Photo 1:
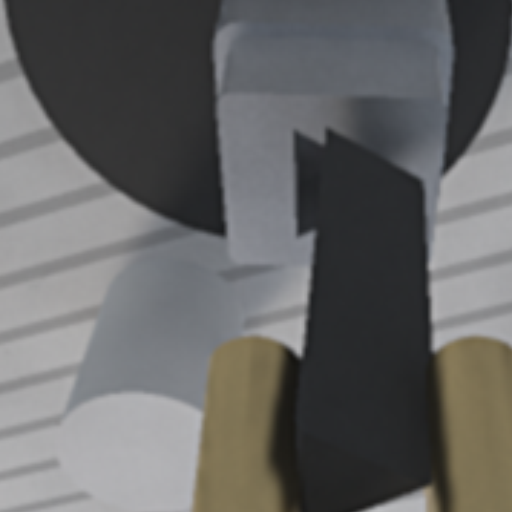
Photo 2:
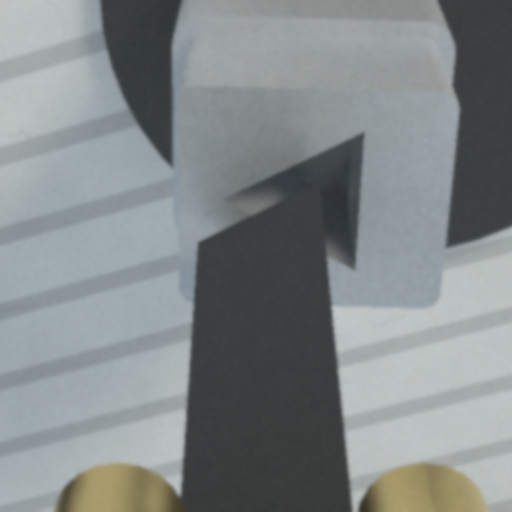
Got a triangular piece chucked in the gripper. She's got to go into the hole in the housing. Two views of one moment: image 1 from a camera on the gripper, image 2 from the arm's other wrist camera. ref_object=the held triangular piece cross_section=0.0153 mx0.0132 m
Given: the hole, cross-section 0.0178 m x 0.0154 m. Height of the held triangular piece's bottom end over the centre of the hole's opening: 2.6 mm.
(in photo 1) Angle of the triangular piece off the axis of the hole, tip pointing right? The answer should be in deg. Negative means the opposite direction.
+1

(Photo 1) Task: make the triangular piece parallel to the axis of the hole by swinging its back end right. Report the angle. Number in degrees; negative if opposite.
+1

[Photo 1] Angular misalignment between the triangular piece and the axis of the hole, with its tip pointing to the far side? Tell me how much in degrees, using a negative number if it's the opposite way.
+4

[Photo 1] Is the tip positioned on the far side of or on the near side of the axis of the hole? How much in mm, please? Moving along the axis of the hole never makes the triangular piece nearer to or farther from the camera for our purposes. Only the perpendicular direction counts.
3.2 mm to the near side
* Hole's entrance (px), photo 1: (331, 187)
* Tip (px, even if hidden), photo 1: (359, 177)
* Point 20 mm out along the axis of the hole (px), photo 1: (328, 274)
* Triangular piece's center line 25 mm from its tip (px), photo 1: (355, 279)
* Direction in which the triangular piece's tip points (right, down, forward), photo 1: [0.02, -0.68, 0.74]
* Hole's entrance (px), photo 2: (314, 201)
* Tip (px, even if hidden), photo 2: (277, 238)
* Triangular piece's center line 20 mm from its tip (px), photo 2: (282, 362)
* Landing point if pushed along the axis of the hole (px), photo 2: (277, 226)
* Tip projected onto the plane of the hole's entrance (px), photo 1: (359, 167)

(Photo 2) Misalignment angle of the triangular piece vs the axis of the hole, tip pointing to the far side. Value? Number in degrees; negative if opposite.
-4
